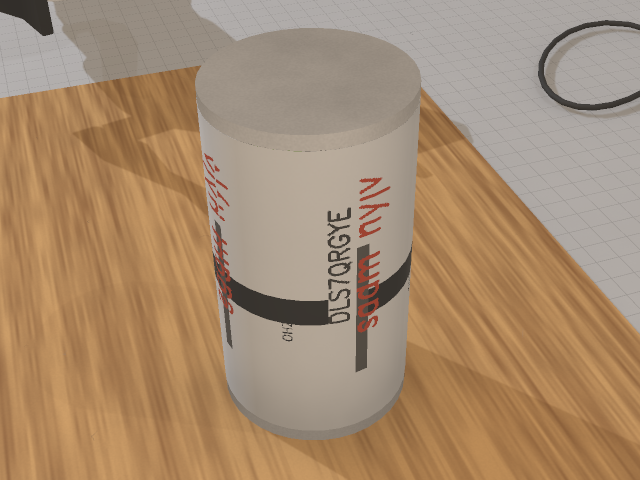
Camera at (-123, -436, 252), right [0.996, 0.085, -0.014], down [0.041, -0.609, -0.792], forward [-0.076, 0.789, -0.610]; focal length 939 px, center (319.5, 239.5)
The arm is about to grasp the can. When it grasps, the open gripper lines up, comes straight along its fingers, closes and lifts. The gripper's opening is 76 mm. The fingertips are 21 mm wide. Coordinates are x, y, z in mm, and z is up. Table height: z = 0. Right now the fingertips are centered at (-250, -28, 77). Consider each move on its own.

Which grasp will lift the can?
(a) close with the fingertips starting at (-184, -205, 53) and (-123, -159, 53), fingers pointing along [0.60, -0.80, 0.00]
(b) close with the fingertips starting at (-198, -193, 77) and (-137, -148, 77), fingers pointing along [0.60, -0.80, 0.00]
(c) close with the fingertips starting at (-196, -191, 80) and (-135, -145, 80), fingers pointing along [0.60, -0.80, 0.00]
(a)

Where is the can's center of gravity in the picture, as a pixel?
(312, 241)

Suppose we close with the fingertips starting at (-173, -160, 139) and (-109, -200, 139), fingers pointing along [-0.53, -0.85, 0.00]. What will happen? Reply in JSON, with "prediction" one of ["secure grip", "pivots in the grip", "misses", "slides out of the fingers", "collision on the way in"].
{"prediction": "misses"}

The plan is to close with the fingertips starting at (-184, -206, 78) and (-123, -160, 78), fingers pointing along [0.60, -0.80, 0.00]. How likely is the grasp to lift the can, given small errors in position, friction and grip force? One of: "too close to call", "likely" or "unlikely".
likely
